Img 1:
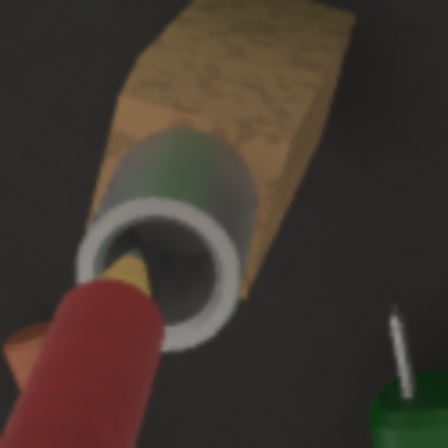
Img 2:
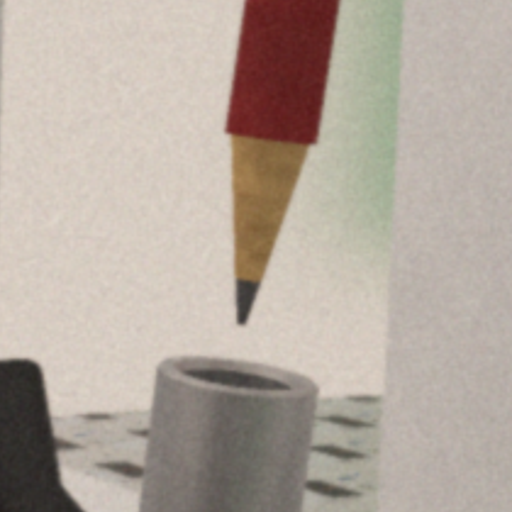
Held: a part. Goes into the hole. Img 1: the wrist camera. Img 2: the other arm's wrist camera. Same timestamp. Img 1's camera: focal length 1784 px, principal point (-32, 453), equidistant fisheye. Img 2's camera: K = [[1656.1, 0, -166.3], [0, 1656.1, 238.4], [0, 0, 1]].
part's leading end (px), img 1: (136, 252)
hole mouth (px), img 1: (158, 277)
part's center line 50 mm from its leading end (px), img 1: (77, 418)
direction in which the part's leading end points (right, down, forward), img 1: [0.20, -0.44, 0.88]
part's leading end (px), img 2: (241, 324)
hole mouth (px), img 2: (237, 374)
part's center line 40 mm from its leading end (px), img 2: (286, 38)
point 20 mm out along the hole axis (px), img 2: (256, 229)
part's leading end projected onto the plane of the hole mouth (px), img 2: (235, 365)
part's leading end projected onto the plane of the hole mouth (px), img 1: (142, 236)
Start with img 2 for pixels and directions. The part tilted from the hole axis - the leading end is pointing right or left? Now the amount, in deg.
left, 1°
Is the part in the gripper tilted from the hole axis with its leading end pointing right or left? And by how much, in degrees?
left, 1°
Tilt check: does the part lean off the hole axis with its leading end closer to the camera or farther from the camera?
closer
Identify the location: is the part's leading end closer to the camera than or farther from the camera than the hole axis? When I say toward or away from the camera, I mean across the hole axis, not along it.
farther
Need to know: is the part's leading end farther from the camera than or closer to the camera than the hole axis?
farther
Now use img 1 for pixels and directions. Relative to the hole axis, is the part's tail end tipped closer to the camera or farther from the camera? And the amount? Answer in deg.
closer, 2°
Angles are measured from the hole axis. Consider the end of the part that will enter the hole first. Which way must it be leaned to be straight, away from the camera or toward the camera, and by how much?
Toward the camera, 2°
